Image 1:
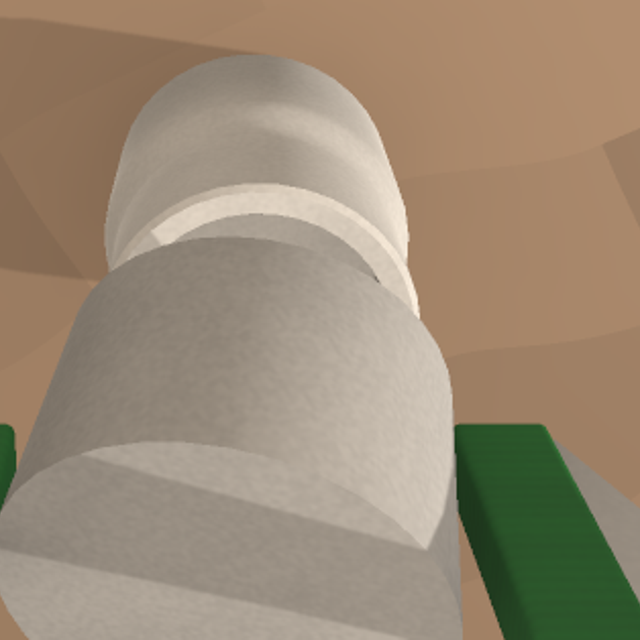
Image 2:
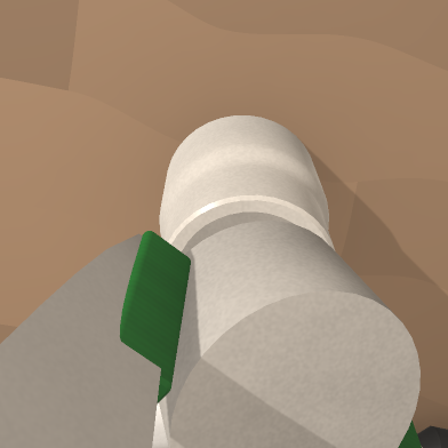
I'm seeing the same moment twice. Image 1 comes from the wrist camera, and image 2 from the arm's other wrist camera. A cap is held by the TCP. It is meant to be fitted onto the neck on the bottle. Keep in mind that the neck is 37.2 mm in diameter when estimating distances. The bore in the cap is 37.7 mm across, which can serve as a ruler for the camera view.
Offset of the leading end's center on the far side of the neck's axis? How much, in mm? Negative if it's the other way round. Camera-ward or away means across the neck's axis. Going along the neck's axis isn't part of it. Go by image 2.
1.2
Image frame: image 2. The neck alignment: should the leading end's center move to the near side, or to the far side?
near side
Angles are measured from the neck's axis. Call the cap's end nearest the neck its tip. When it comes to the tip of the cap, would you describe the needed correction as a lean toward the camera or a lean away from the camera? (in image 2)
Toward
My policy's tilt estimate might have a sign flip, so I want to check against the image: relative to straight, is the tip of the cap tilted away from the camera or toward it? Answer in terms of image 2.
The tip is tilted away from the camera.
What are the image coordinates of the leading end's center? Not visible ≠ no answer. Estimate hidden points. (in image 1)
(254, 385)
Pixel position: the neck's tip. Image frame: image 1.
(259, 332)
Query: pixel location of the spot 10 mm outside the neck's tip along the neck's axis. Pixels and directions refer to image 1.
(261, 384)
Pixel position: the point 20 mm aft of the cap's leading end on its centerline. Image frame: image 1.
(225, 557)
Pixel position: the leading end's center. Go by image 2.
(252, 319)
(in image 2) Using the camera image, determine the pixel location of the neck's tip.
(249, 277)
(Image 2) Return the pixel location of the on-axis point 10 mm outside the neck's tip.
(252, 308)
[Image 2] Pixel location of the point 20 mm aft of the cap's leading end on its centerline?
(291, 391)
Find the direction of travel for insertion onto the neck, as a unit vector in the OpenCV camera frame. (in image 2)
[-0.04, -0.31, 0.95]
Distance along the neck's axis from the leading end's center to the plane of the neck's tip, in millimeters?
11.5 mm
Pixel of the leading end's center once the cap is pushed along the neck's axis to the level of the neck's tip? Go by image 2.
(249, 282)
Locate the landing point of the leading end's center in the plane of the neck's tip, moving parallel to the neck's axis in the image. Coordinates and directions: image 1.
(252, 325)
